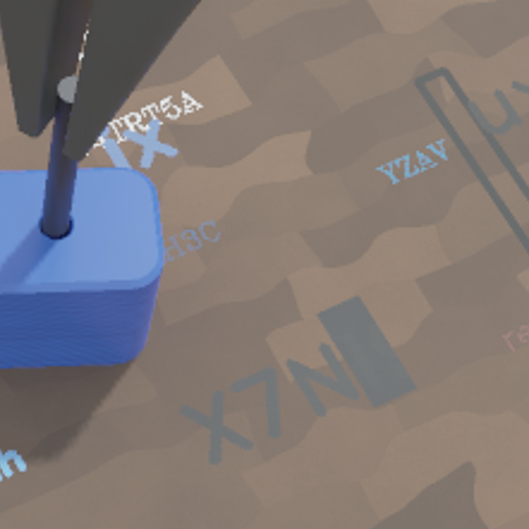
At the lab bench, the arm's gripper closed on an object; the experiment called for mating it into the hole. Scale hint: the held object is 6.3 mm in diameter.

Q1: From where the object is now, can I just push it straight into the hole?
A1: Yes. It's lined up and straight, so guide it straight in.
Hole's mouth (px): (56, 224)
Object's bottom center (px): (54, 223)
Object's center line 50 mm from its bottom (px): (70, 109)
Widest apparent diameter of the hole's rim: 32 px
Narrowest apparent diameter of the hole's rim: 28 px
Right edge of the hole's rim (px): (72, 226)
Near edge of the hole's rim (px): (54, 238)
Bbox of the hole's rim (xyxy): [40, 210, 72, 238]
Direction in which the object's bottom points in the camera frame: [0.02, 0.47, 0.88]
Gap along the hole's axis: 0 mm
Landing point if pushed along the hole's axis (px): (54, 223)
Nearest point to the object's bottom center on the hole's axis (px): (56, 224)
